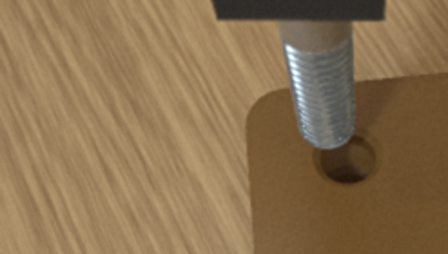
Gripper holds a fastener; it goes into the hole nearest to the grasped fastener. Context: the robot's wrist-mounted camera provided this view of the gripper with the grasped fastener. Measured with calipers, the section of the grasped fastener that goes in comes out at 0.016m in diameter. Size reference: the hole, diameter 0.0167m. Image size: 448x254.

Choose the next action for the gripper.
Shift the fastener 5.2 mm to the right and 3.7 mm toward the viewer. Then guide it straight in.
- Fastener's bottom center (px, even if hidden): (327, 124)
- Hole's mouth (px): (347, 155)
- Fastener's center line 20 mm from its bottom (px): (322, 81)
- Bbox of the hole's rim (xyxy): [319, 130, 376, 181]
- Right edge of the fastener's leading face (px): (353, 123)
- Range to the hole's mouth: 17.3 cm
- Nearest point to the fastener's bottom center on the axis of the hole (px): (347, 135)
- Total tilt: 1 degree
